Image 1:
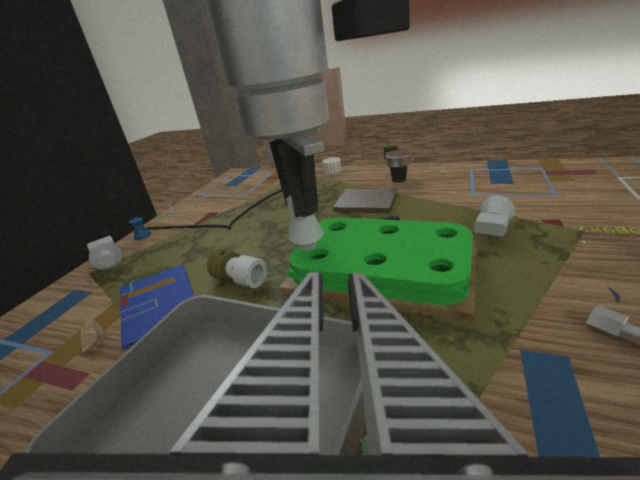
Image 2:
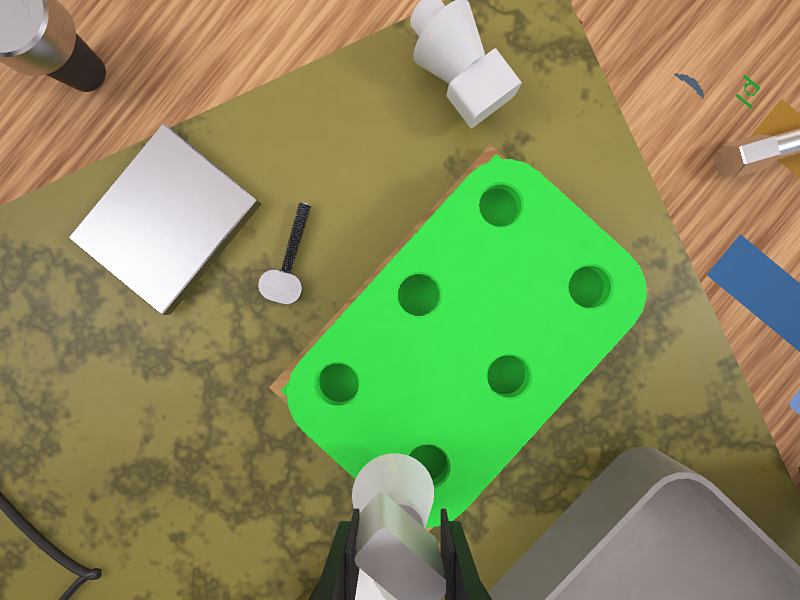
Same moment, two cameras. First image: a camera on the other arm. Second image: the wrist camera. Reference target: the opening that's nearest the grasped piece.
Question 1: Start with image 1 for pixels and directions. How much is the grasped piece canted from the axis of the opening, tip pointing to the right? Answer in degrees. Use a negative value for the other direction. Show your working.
Tip at (307, 246)
20 mm back along its center line: (304, 226)
If it were straight, that would be at (304, 226)
The difference has a component of 0.4 px to the right
At about 1.22 px/mm, that's 0.4 / 1.22 = 0.3 mm
Its tail end leans asin(0.3 / 20) = 1° that way, so its tip points to the left
=> -1
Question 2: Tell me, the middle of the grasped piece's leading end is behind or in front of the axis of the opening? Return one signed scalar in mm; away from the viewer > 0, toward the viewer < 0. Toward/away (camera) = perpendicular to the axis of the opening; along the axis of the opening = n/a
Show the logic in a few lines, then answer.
Image 1: tip at (307, 246), opening at (317, 253)
Image 2: tip at (391, 477), opening at (427, 466)
Let g be the gap along the axis, d the offset away from image 1's camera, and s the offset to the right in image 1
s ≈ -7.4 mm
In image 1 it looks 7.0 mm out along the axis: 0.86 g + 0.51 d + 0.01 s = 7.0
In image 2 it looks -14.5 mm across the axis (right is positive): -0.92 d + 0.4 s = -14.5
Solving: g = 0.8 mm, d = 12.5 mm
=> 12.5
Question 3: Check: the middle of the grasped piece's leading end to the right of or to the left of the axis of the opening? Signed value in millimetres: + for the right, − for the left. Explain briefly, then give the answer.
Tip at (307, 246), opening at (317, 253)
Gap along the axis ≈ 0.7 mm
Pushed straight in, it lands at (307, 247)
Its miss has a component of 8.8 px to the left
Scale that way ≈ 1.19 px/mm
Offset = 8.8 / 1.19 = 7.4 mm
=> -7.4
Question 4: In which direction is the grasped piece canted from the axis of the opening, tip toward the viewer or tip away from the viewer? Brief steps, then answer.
Tip at (307, 246)
20 mm back along its center line: (304, 226)
If it were straight, that would be at (304, 226)
The difference has a component of 0.8 px toward the viewer
At about 0.54 px/mm, that's 0.8 / 0.54 = 1.5 mm
Its tail end leans asin(1.5 / 20) = 4° that way, so its tip points away from the viewer
=> Away
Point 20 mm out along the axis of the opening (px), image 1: (314, 232)
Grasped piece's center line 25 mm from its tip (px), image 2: (395, 514)
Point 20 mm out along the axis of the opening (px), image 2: (431, 493)
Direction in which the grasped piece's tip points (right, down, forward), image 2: [-0.08, 0.00, 1.00]
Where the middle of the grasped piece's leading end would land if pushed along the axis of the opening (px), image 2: (391, 476)
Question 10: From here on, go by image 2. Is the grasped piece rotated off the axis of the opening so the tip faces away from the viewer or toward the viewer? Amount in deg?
0°
